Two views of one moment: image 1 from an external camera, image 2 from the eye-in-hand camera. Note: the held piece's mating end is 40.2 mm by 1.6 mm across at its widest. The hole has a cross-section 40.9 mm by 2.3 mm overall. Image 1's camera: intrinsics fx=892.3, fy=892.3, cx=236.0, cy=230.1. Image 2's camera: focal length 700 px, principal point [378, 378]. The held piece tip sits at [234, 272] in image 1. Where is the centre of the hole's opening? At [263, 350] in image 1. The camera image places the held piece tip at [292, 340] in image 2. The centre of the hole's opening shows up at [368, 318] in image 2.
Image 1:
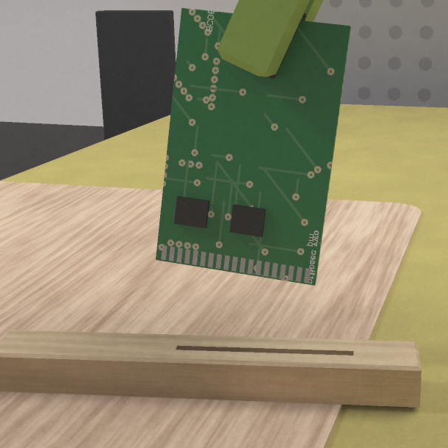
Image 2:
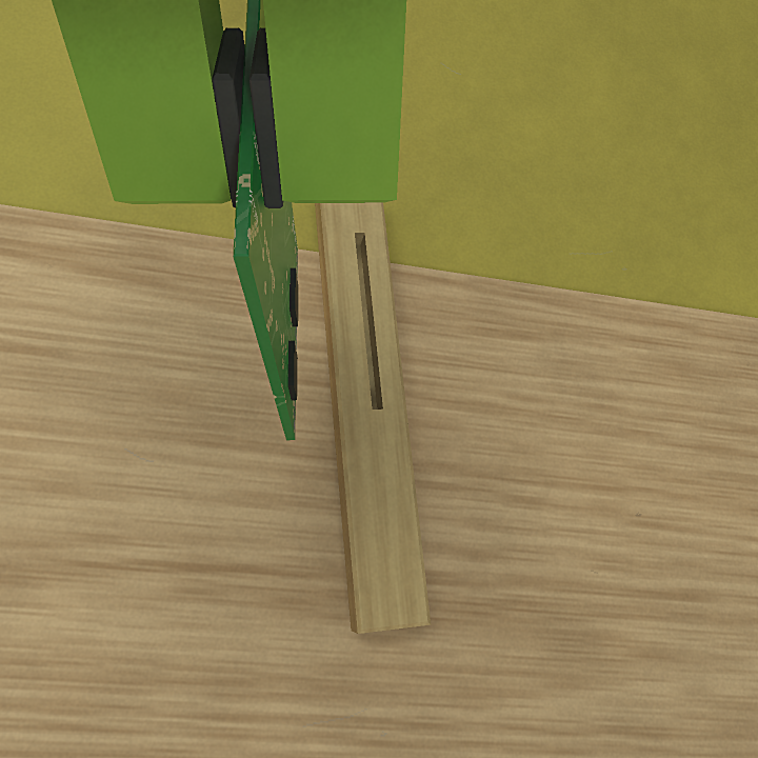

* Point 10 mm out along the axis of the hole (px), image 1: [263, 309]
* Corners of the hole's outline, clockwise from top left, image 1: [177, 345], [353, 351], [353, 355], [175, 349]
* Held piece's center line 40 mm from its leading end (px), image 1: [254, 109]
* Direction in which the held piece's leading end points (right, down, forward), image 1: [-0.12, 0.98, 0.18]
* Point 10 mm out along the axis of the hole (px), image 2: [376, 300]
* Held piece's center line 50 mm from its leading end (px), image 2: [261, 169]
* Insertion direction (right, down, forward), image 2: [-0.18, 0.27, 0.94]
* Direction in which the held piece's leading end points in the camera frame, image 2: [-0.03, 0.38, 0.92]
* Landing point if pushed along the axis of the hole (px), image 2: [288, 360]
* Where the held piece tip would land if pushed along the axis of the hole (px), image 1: [236, 319]
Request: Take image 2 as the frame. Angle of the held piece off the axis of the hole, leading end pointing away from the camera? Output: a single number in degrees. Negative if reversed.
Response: -4
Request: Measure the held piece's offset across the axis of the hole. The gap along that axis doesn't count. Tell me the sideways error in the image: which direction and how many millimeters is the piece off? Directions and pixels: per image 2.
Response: Left, 13 mm
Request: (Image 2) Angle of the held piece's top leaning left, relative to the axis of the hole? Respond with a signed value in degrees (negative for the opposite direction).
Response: 10
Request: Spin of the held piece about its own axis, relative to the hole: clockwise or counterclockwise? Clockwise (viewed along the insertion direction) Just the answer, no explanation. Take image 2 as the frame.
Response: Clockwise
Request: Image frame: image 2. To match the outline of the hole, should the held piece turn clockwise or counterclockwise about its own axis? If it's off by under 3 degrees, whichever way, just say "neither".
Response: Counterclockwise
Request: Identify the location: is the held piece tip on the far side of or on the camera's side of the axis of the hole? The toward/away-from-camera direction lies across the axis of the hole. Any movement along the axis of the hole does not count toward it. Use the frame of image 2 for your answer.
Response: Camera's side
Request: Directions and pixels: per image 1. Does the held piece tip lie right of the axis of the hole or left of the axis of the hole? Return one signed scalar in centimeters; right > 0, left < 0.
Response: -0.6
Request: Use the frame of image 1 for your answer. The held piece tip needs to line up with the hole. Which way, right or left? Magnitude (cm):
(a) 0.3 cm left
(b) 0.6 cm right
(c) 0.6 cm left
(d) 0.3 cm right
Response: b
